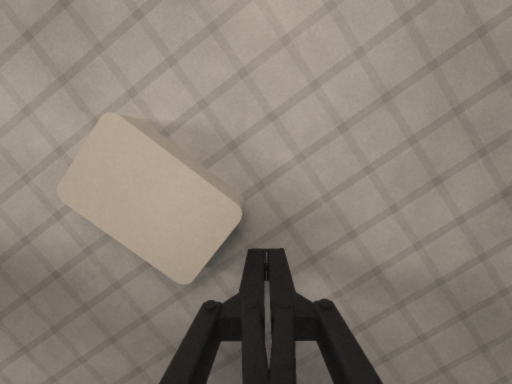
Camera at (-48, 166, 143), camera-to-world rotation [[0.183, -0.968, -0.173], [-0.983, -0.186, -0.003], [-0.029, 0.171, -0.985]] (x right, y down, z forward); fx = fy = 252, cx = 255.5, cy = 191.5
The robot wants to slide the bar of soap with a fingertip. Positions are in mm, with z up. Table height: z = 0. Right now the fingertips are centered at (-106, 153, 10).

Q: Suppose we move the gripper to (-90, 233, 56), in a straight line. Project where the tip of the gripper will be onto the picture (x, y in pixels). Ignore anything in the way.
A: (61, 229)

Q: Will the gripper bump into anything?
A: Yes

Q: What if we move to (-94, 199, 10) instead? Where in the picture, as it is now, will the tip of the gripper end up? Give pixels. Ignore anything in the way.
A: (188, 220)

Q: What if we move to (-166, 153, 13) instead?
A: (246, 352)
